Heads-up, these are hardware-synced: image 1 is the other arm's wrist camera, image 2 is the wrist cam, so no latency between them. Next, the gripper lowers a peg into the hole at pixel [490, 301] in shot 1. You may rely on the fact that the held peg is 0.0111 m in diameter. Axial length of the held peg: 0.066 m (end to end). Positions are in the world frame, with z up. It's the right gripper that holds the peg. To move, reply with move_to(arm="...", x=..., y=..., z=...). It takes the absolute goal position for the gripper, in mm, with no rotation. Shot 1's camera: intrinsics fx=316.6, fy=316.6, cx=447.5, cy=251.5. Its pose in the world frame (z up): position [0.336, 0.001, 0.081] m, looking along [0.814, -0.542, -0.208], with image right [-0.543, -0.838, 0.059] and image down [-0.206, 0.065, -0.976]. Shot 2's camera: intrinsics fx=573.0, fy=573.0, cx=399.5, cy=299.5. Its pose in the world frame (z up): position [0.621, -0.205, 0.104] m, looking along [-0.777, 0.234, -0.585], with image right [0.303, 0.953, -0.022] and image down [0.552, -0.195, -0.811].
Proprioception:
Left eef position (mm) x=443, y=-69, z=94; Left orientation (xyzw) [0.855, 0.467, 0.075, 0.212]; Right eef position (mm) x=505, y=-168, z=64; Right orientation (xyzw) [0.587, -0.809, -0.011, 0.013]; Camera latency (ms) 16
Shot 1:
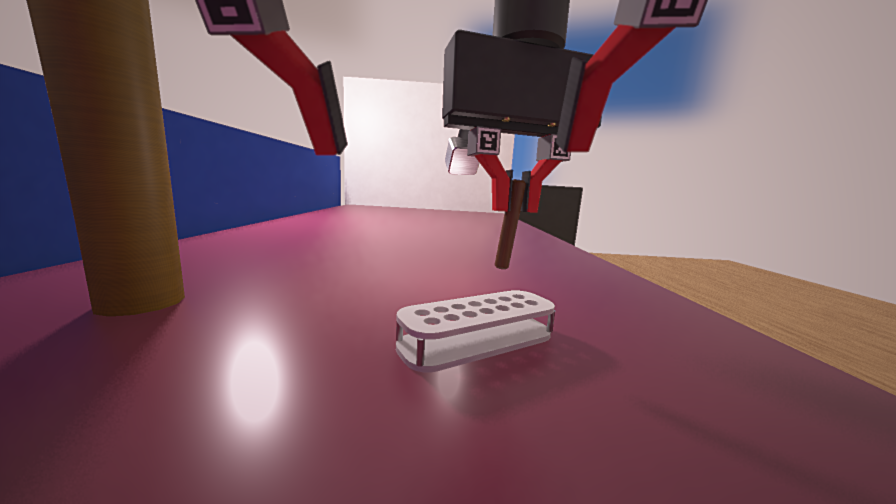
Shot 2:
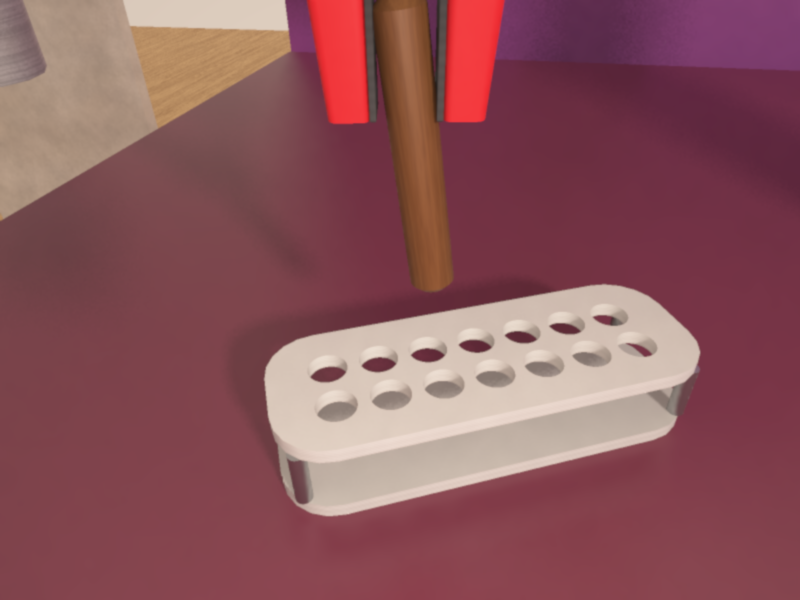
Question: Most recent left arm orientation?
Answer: [0.855, 0.467, 0.075, 0.212]
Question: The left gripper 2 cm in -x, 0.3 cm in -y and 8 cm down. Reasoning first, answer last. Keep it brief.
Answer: Now at x=443, y=-69, z=94
Move by x=-20, y=-3, z=-80
x: 443 - 20 = 423
y: -69 - 3 = -72
z: 94 - 80 = 14
So: move_to(arm="left", x=423, y=-72, z=14)
